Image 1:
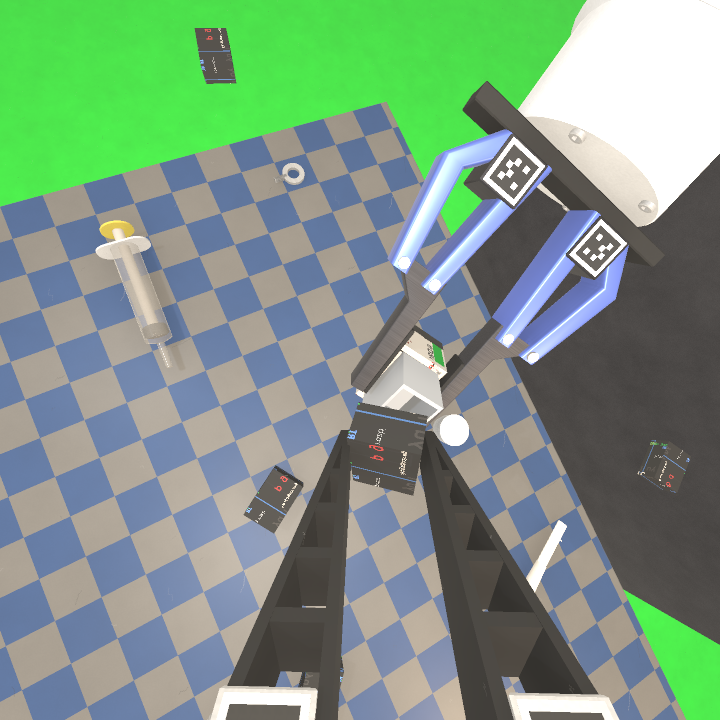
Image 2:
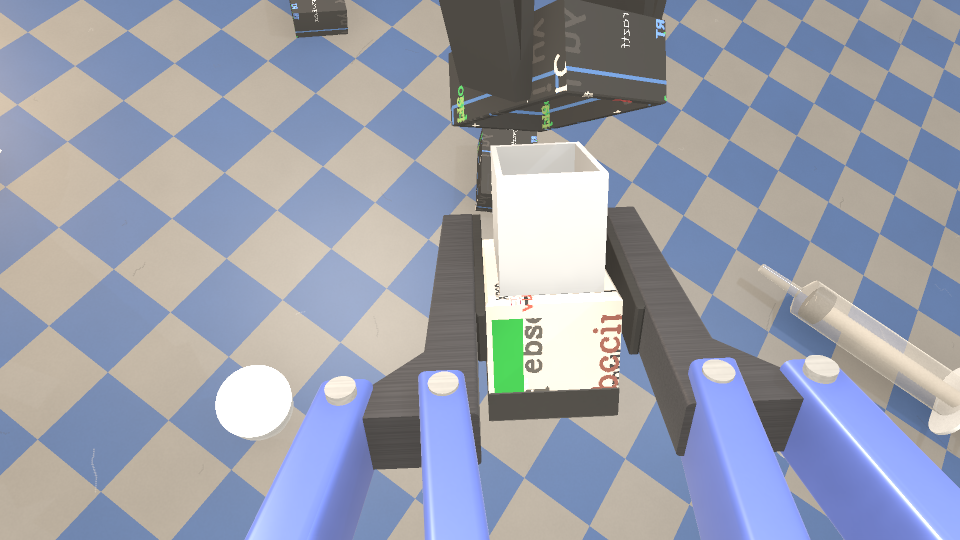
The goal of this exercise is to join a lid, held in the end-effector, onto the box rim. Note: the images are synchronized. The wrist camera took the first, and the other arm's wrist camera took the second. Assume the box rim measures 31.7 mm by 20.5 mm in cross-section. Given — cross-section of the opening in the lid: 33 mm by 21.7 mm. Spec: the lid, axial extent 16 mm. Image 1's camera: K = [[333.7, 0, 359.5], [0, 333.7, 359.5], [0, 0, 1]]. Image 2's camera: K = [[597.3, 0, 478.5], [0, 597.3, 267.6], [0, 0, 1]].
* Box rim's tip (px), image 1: (399, 418)
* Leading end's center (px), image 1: (391, 433)
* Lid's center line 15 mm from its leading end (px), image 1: (383, 468)
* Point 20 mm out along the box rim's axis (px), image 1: (399, 456)
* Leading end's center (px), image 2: (551, 115)
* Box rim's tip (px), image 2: (542, 157)
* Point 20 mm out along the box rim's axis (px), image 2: (542, 54)
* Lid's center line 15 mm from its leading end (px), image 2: (549, 40)
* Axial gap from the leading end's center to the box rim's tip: 8.0 mm
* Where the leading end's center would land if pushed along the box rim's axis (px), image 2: (551, 154)
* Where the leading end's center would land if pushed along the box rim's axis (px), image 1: (391, 419)
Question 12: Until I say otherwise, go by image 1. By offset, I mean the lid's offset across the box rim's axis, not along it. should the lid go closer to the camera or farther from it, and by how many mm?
closer to the camera, 0.6 mm
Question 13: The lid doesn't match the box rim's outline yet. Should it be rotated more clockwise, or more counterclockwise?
It should be rotated more clockwise.
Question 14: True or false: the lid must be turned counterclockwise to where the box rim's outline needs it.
False
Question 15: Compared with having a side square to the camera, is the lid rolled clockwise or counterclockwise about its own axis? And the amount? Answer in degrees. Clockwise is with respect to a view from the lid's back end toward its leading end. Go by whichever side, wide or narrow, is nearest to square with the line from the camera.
Counterclockwise, 5°
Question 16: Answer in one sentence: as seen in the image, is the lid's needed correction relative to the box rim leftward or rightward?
Its needed correction is rightward.
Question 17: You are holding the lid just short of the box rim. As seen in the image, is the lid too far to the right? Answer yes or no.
No
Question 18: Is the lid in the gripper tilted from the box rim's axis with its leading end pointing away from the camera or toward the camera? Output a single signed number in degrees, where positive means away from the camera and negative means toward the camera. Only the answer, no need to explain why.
-14
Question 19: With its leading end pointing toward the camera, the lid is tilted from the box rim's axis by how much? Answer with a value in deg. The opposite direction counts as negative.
14
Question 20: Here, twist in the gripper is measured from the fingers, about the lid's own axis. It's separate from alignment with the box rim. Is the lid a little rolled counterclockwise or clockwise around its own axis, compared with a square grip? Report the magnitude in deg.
Counterclockwise, 3°
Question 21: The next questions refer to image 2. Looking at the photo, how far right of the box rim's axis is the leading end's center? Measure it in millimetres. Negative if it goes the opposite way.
1.9
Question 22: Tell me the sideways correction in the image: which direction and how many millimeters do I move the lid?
Left, 1.9 mm
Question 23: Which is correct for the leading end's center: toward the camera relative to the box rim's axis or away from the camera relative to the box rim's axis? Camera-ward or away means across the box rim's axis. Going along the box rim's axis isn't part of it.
Away
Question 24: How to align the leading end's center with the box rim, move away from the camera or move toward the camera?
Toward
